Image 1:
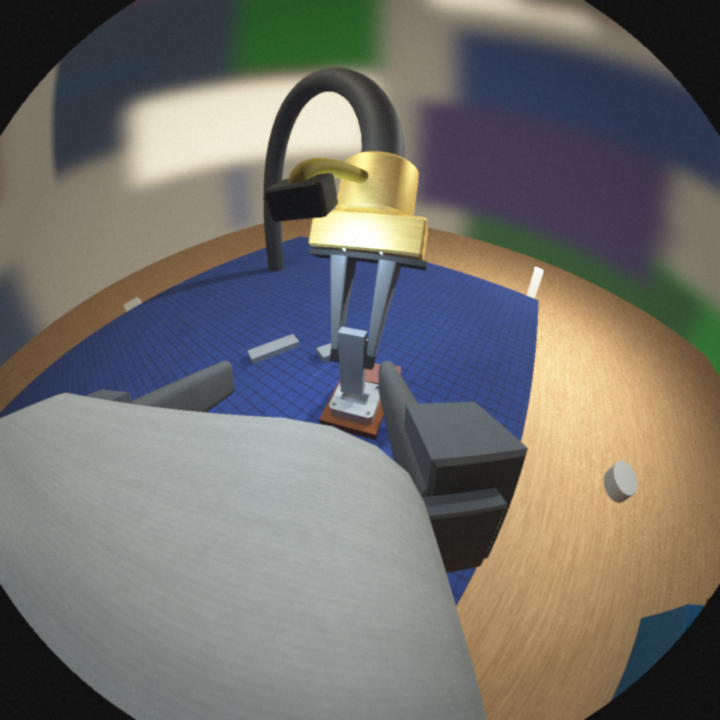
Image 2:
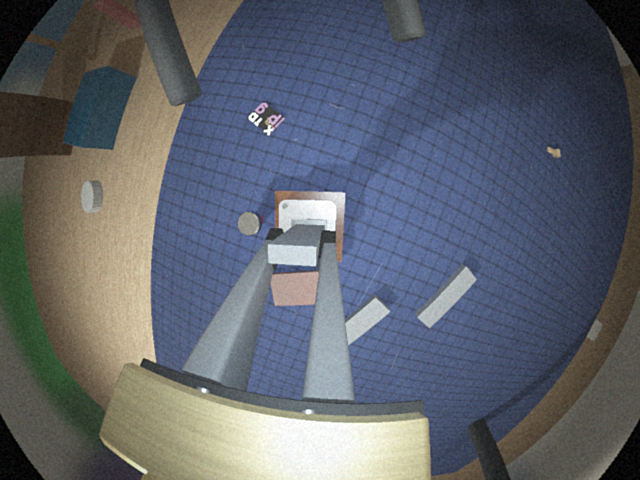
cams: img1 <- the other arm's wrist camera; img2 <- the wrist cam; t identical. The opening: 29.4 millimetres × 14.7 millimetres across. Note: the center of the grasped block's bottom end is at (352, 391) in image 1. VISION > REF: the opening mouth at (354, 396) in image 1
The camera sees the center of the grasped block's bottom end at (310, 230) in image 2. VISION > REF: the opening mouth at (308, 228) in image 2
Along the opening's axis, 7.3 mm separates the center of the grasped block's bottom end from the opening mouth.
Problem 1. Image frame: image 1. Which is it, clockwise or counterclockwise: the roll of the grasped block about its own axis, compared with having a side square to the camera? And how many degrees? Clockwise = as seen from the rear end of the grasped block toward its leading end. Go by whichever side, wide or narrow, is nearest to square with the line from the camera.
18° clockwise
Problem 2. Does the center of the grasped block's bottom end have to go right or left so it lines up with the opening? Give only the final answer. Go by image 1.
Right
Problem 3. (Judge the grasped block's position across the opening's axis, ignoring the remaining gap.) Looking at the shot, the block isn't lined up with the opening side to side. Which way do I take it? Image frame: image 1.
Right
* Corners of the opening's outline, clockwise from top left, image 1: (344, 388), (368, 394), (365, 404), (339, 397)
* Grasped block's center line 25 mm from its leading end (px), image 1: (352, 374)
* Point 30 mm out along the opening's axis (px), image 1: (354, 376)
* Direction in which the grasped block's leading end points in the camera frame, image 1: [-0.02, 0.77, 0.64]
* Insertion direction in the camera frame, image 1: [-0.02, 0.77, 0.64]
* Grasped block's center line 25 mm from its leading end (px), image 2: (306, 235)
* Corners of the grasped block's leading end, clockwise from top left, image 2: (295, 223), (325, 225), (324, 236), (295, 235)
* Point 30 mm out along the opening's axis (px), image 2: (303, 234)
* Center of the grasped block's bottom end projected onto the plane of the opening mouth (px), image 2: (311, 228)
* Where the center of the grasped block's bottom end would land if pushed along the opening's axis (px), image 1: (352, 395)
